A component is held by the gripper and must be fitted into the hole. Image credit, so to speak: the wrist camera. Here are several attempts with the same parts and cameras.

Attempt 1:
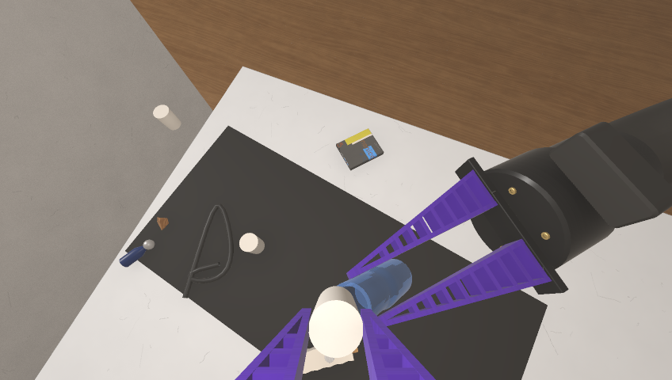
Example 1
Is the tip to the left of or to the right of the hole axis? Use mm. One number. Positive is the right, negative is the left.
-3

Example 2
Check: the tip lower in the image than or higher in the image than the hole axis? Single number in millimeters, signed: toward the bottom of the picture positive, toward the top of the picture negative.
-3

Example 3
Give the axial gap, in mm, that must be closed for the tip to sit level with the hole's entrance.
12 mm

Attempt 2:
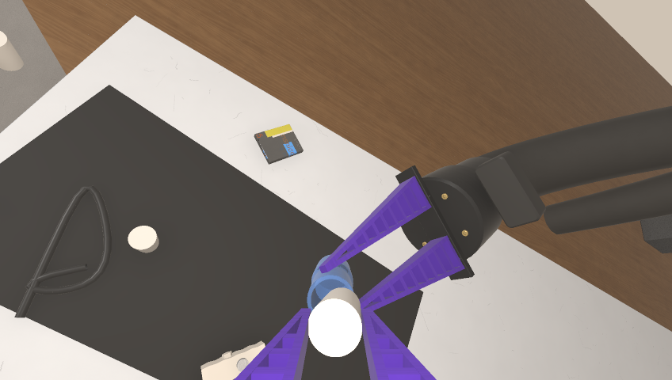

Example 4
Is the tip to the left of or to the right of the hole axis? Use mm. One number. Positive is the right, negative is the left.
6

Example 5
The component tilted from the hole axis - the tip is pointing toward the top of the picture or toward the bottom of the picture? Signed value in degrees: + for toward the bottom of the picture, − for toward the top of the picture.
2

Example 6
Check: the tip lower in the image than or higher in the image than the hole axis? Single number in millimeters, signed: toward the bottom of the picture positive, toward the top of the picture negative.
3

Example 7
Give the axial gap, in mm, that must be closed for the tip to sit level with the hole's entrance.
Can't tell exactly from nearly end-on: probably 0 to 13 mm. A look from the side would settle it.

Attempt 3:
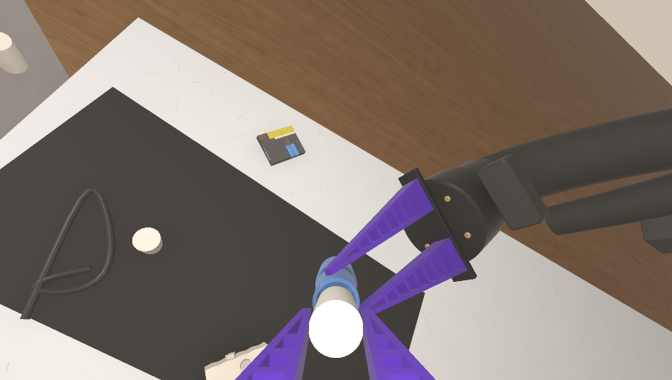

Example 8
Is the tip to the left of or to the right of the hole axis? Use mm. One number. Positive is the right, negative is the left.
0

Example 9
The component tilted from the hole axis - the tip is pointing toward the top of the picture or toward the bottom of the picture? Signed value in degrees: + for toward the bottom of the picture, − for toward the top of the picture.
0

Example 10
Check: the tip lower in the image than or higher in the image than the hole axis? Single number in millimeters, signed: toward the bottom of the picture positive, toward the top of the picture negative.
0

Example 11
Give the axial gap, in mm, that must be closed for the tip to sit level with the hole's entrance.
Can't tell exactly from nearly end-on: probably 0 to 15 mm. A look from the side would settle it.

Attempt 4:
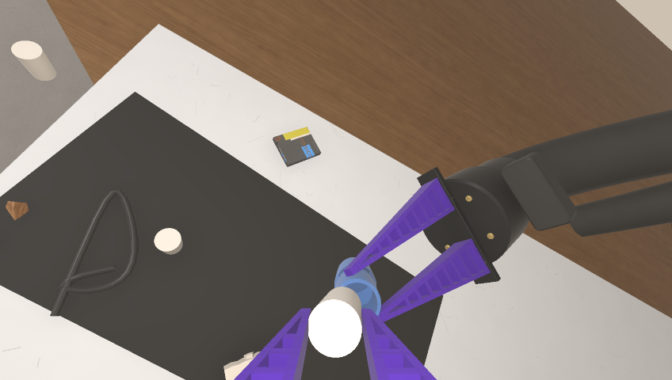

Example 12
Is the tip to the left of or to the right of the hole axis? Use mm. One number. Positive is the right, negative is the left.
-8

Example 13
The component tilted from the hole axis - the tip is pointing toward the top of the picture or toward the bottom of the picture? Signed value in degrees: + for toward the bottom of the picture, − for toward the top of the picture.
0

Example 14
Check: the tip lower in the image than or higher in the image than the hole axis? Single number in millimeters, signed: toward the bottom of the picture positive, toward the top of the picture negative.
0

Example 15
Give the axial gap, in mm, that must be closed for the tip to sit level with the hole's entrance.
Can't tell exactly from nearly end-on: probably 0 to 13 mm. A look from the side would settle it.

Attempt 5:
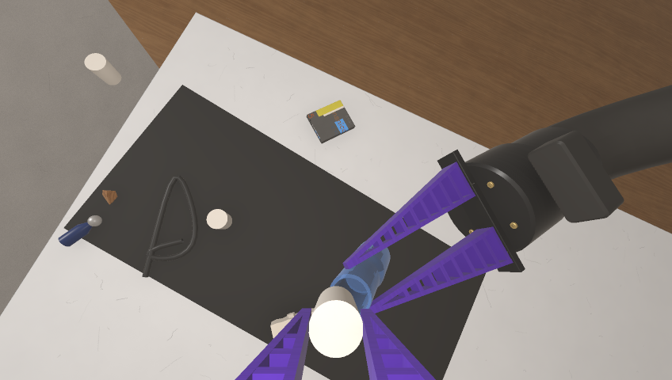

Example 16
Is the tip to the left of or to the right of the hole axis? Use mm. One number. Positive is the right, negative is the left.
-3

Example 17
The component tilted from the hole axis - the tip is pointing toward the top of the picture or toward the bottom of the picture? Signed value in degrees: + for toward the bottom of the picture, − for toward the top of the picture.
9

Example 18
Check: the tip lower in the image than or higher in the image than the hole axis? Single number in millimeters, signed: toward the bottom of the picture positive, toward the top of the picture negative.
-2

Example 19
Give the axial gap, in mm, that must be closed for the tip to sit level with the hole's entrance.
20 mm

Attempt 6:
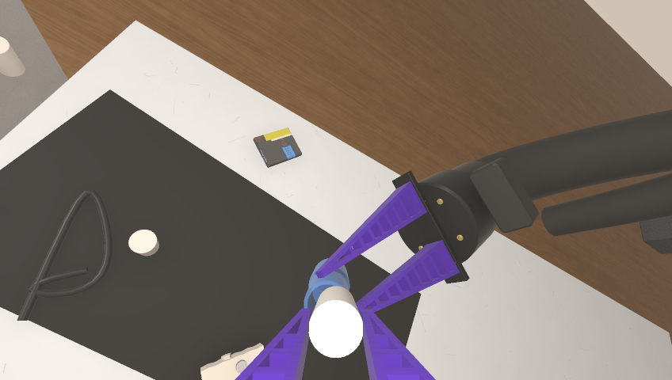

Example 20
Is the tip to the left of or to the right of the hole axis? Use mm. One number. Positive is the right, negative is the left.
5

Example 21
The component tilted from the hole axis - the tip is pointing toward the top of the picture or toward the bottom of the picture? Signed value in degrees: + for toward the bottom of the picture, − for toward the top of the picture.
0

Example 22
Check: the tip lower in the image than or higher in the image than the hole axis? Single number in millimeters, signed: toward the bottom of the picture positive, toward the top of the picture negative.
-2

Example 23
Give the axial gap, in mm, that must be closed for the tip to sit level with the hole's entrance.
10 mm

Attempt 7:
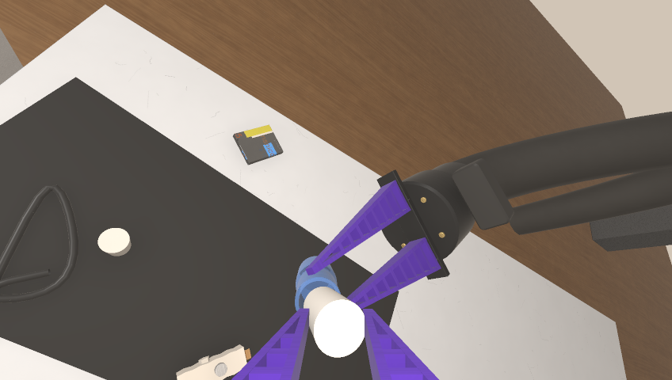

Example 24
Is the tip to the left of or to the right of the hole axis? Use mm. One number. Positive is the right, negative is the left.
2

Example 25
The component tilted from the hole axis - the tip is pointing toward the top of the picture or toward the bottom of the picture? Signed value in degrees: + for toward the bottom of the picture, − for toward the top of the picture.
0

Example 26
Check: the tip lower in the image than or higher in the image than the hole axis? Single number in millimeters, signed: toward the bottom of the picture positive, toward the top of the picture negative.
0

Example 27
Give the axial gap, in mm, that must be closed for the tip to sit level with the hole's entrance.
Can't tell exactly from nearly end-on: probably 0 to 18 mm. A look from the side would settle it.

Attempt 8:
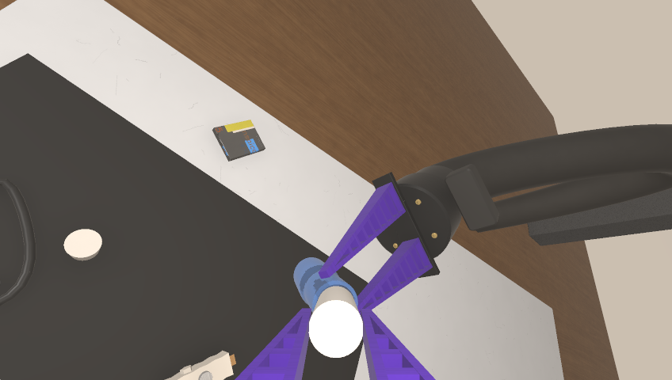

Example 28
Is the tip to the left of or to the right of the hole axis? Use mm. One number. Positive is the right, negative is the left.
-2

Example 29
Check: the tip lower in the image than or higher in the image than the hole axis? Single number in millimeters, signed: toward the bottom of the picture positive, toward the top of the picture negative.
-2

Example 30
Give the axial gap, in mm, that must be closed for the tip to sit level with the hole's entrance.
8 mm
